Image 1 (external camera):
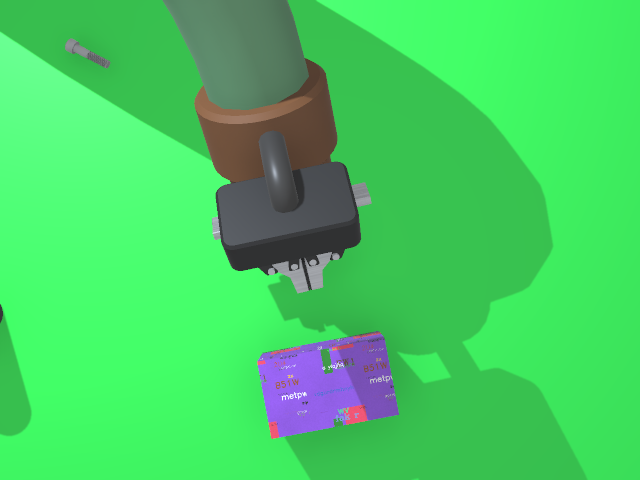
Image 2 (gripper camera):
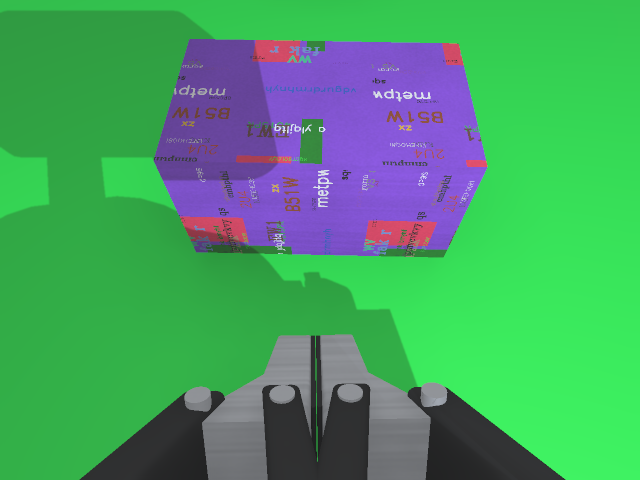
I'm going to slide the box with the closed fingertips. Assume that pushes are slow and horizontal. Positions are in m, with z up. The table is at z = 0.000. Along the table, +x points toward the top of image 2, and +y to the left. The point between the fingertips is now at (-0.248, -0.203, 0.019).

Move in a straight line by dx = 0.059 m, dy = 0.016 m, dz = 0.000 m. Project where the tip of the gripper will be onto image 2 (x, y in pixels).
(264, 185)

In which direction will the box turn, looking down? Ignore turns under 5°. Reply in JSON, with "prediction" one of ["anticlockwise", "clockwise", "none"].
{"prediction": "clockwise"}
